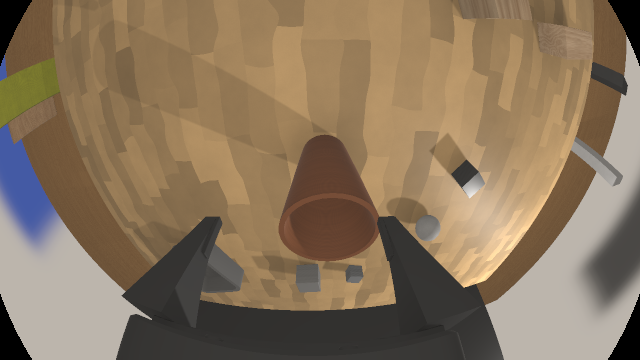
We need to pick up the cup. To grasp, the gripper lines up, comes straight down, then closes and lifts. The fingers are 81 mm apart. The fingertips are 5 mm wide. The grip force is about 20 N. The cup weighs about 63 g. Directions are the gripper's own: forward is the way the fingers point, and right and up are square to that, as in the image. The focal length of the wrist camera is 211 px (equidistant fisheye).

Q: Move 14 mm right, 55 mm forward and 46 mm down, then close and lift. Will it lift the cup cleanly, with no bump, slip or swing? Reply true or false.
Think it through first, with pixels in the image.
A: Open fingertips: (274, 212) and (369, 211)
Their height above the table: 70 mm
Way in: clear.
The fingers overlap it by 37 mm from their tips.
Width at the pads: 59 mm
Once gripped, the pads press on it about 20° from head-on.
Weight: about 63 g
Center of mass: (326, 184), 16 mm horizontally from the middle of where it's gripped
The pads can hold that.
Answer: true
